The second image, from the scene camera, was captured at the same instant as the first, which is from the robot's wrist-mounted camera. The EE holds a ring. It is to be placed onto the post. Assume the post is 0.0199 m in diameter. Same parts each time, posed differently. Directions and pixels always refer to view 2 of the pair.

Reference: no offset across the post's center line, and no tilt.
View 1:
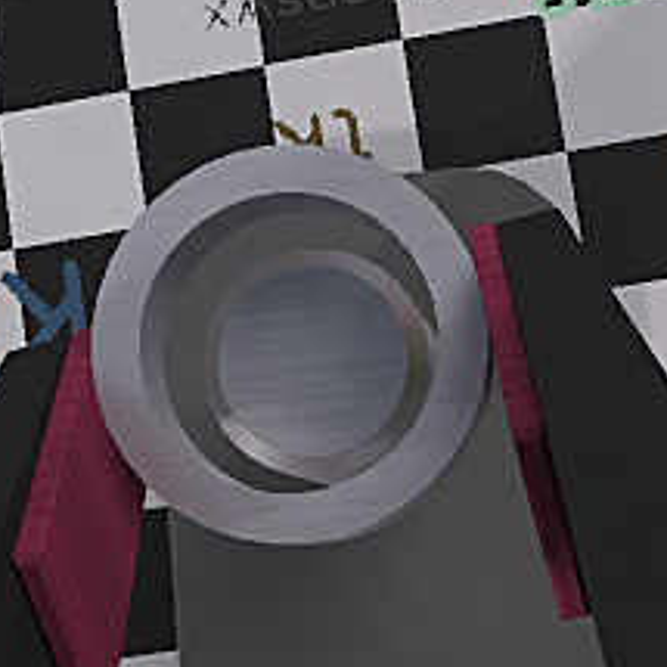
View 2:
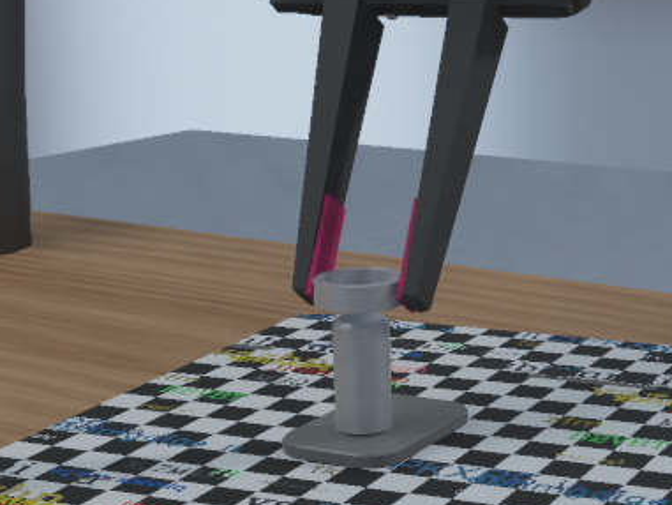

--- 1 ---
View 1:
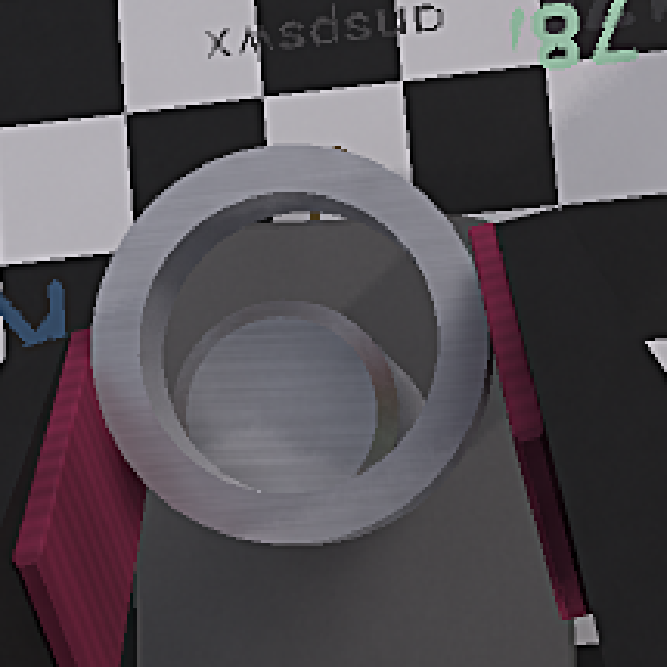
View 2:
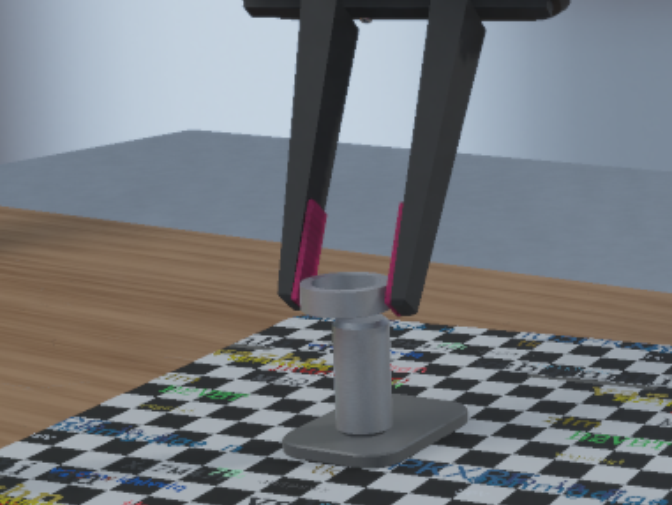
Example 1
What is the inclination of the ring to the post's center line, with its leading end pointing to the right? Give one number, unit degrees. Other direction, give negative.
0

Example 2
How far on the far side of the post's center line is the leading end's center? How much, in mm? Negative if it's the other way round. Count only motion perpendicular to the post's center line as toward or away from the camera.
-2.3

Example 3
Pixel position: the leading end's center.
(346, 307)

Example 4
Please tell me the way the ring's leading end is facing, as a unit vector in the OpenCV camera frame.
[0.02, 0.99, 0.15]

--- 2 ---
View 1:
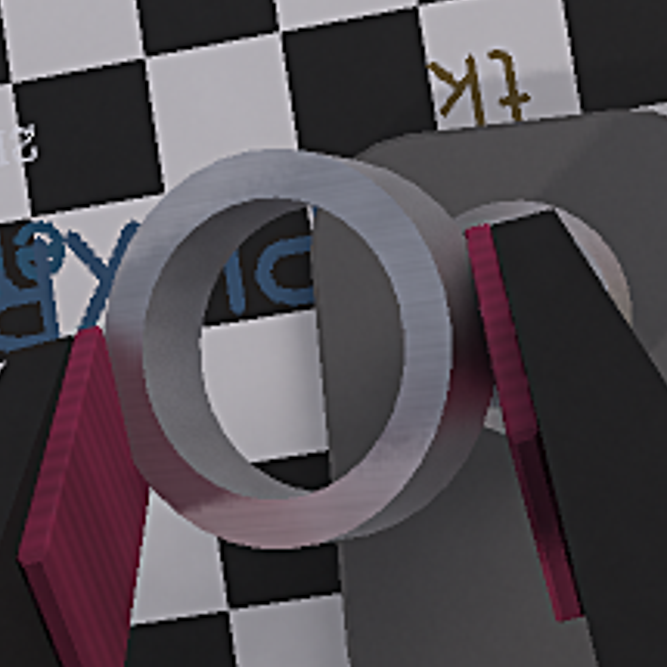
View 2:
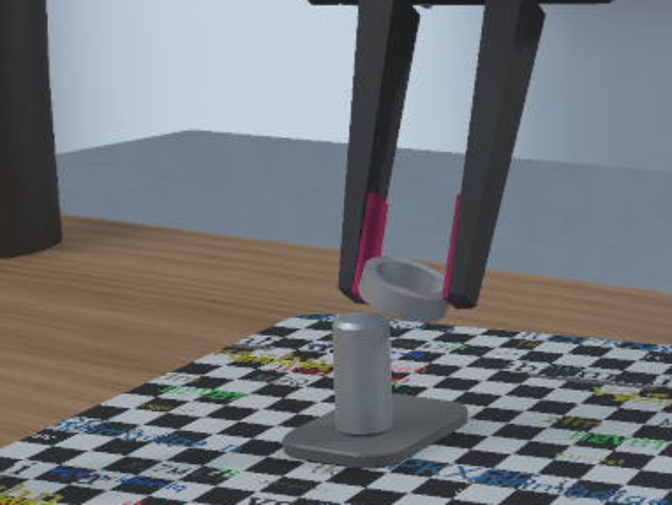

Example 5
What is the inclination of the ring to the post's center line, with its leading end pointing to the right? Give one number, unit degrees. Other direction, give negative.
-18

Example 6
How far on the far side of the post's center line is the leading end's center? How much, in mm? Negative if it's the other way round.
-6.8

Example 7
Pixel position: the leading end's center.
(401, 301)

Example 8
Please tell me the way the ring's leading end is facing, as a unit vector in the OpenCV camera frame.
[-0.31, 0.91, 0.28]
